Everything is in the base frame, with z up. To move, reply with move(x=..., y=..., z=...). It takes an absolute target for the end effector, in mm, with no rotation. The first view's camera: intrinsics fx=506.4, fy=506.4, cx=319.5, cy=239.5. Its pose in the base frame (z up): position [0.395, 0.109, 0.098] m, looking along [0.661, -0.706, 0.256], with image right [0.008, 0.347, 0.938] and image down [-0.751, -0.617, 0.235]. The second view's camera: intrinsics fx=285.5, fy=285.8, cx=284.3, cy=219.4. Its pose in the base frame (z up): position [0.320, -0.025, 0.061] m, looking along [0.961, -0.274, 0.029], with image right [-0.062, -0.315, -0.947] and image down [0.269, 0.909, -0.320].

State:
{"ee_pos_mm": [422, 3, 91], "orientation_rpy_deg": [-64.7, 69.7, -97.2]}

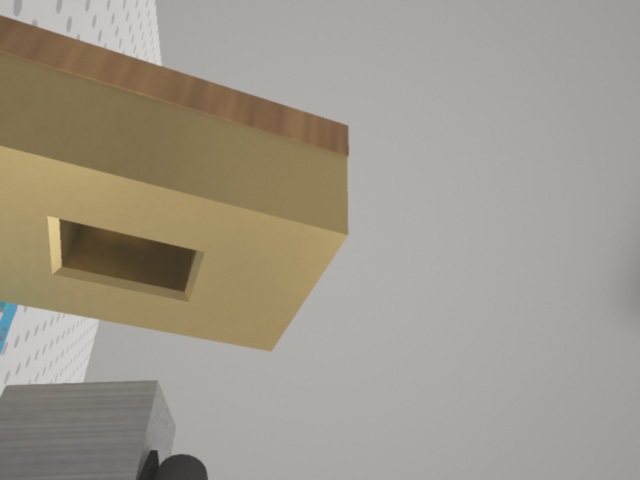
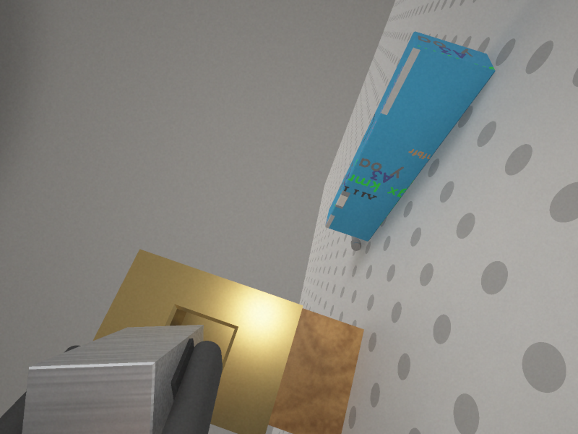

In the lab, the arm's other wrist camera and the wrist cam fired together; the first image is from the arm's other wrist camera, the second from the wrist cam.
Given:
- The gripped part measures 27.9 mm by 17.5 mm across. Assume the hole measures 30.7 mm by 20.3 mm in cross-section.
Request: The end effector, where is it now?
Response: [422, 3, 91]

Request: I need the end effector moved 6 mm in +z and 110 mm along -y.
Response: move(x=422, y=-107, z=97)
